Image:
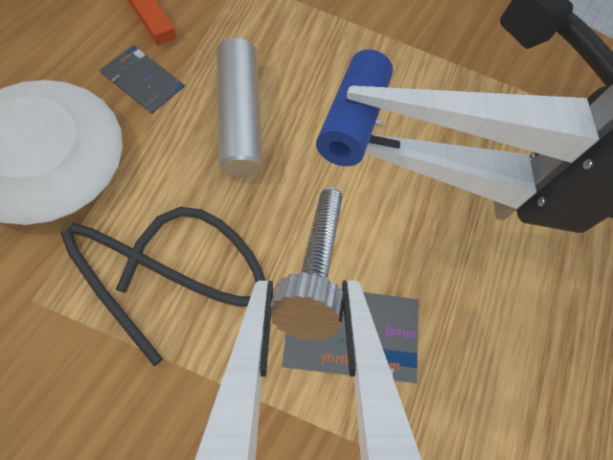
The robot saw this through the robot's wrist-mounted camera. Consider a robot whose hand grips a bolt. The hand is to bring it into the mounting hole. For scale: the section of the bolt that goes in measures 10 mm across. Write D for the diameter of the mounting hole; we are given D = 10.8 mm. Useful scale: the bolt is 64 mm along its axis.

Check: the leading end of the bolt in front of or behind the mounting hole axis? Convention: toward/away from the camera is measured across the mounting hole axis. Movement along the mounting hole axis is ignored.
In front

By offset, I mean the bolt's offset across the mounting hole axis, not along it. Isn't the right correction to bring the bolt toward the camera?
No

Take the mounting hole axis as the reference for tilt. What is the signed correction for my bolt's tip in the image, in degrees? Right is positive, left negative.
5°

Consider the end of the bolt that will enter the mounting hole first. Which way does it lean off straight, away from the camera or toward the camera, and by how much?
Away from the camera, 17°

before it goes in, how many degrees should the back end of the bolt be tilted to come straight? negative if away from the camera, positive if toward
-17°
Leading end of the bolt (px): [331, 195]
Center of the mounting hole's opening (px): [339, 149]
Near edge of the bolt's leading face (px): [334, 187]
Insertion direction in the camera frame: [0.32, -0.81, 0.48]
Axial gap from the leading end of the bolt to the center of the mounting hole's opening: 28.6 mm
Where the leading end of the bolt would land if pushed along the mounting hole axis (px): [349, 146]
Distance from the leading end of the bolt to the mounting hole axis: 5.9 mm
